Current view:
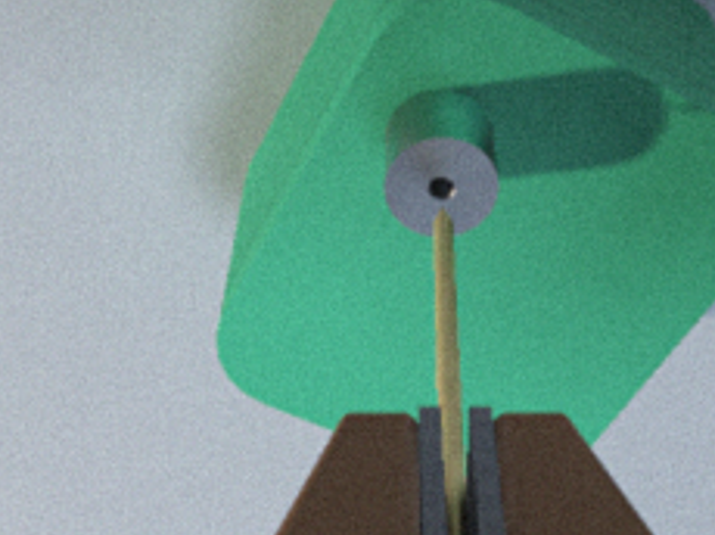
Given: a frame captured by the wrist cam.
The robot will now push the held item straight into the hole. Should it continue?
Yes. It's lined up and straight, so push it straight in.

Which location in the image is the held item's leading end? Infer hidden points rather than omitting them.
(442, 208)

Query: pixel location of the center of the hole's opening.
(441, 189)

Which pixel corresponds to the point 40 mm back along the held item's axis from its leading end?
(454, 523)

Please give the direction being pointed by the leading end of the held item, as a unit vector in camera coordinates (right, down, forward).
[0.01, -0.64, 0.77]

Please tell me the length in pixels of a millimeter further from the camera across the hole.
9.2

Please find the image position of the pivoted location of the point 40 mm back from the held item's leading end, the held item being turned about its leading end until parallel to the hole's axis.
(457, 523)

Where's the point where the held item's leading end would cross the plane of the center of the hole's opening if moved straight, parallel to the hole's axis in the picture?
(441, 188)
